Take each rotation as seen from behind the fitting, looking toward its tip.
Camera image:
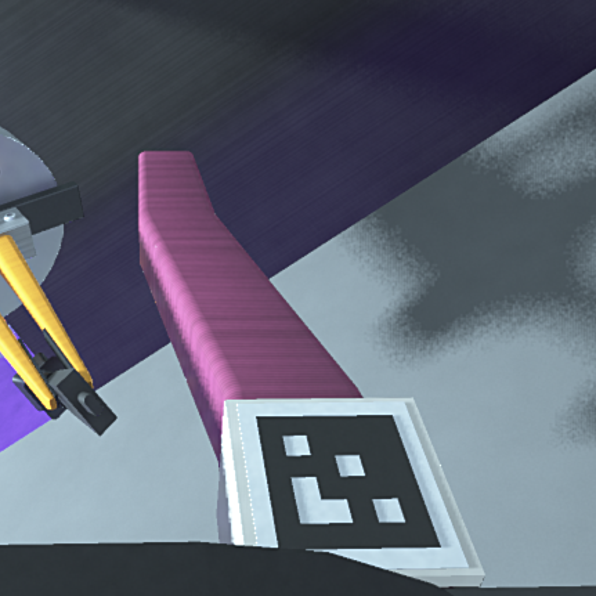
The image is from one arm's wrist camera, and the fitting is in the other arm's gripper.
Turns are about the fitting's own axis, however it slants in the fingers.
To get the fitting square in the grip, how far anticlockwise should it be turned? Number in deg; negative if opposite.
21
